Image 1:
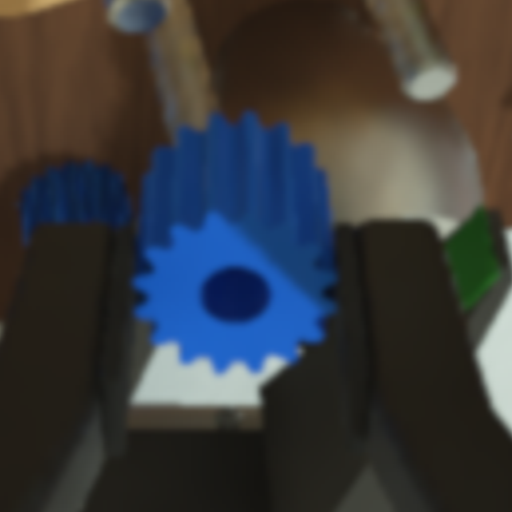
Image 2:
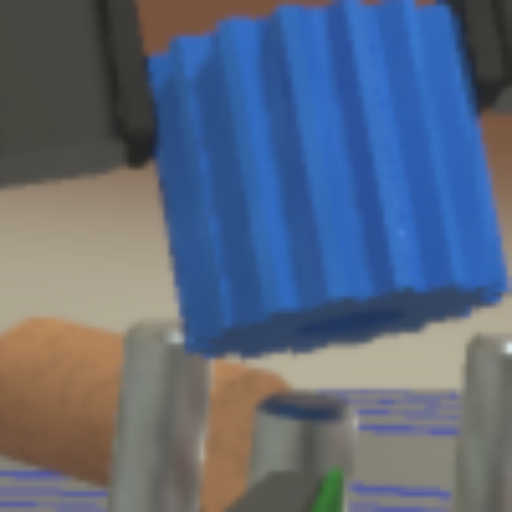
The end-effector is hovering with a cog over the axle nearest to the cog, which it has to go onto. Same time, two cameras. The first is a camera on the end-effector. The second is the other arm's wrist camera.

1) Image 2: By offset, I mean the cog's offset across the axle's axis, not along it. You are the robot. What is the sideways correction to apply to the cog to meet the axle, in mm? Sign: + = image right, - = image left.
-2.2 mm
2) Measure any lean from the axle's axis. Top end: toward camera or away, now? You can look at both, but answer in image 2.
away
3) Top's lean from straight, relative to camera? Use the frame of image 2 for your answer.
17° away from the camera.
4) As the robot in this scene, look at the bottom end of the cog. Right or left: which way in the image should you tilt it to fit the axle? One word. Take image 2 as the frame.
left
